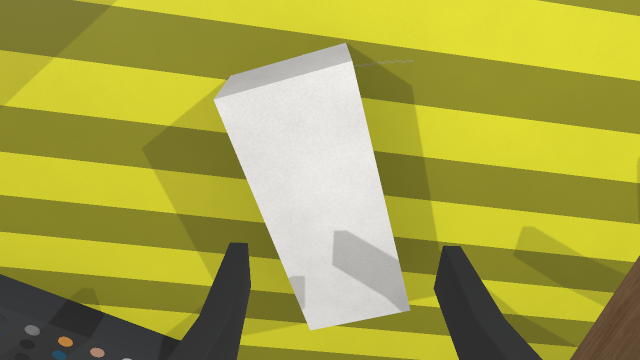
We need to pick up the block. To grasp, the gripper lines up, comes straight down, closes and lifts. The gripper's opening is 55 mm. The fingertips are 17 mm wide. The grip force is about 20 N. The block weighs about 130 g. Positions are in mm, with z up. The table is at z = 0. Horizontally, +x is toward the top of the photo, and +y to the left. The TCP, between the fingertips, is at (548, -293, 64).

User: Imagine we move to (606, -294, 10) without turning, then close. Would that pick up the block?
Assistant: No.

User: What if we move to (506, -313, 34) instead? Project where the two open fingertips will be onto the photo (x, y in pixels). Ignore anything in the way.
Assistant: (316, 295) and (450, 296)

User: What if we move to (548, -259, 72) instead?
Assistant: (120, 285) and (321, 288)

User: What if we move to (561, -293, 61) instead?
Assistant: (247, 224) and (441, 227)

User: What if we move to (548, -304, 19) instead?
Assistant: (292, 187) and (433, 189)

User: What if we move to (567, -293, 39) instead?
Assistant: (255, 169) and (424, 172)

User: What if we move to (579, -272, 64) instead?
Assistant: (153, 173) and (370, 177)

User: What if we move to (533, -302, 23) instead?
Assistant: (289, 225) and (426, 228)

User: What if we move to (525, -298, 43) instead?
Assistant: (275, 275) and (424, 277)
